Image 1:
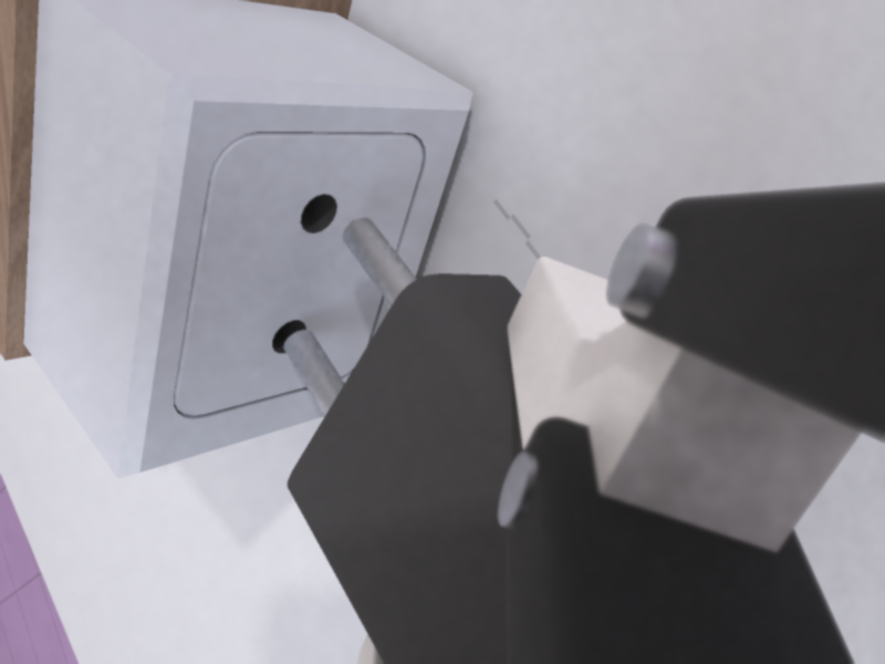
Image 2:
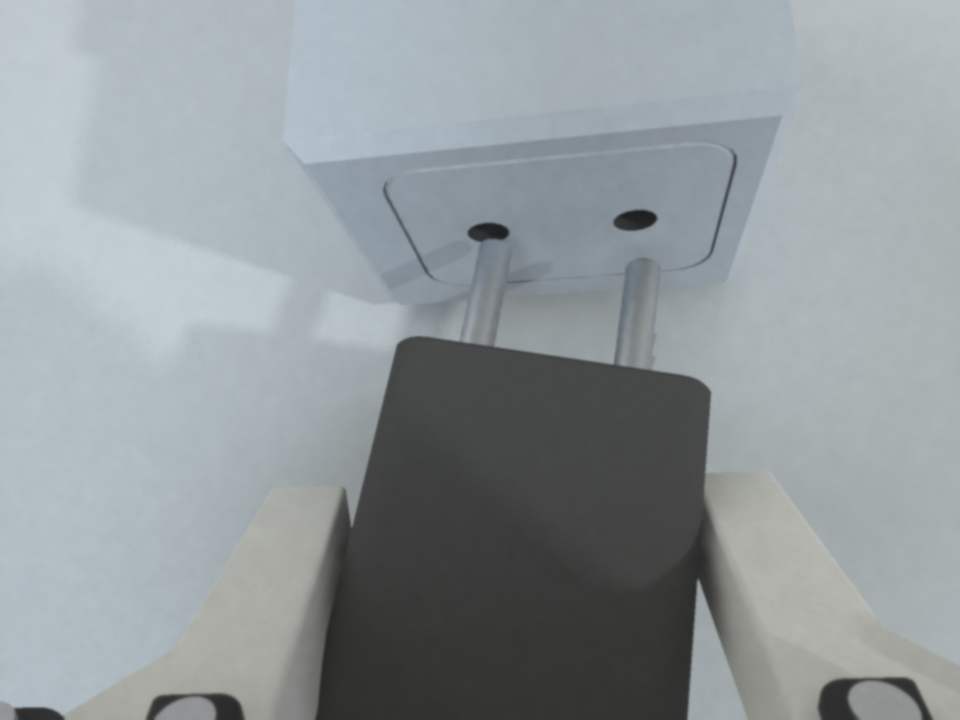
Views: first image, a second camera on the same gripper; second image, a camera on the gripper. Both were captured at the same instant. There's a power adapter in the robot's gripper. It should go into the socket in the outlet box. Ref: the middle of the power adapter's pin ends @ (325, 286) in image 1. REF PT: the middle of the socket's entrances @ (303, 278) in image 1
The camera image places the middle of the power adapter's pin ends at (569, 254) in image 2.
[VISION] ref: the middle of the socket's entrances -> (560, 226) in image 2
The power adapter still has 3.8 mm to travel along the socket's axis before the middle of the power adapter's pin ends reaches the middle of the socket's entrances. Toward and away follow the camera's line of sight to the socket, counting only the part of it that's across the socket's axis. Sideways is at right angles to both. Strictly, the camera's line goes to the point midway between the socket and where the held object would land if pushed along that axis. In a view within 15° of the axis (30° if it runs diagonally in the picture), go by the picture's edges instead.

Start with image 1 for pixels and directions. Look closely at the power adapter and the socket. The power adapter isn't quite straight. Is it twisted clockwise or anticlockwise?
clockwise
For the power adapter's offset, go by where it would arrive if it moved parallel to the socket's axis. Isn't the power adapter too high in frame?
Yes
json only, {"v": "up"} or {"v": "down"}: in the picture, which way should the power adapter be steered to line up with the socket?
{"v": "down"}
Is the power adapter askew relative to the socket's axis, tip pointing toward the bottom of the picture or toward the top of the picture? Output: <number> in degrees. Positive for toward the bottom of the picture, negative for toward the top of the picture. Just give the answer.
-11.3
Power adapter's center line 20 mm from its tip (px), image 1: (402, 400)
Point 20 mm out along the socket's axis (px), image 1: (398, 363)
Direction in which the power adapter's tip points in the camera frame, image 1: [-0.53, -0.69, 0.49]
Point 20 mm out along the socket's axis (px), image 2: (567, 373)
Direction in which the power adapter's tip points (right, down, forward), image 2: [0.18, -0.91, 0.38]
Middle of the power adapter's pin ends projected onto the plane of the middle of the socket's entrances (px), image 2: (568, 228)
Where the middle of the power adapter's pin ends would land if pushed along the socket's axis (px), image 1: (308, 271)
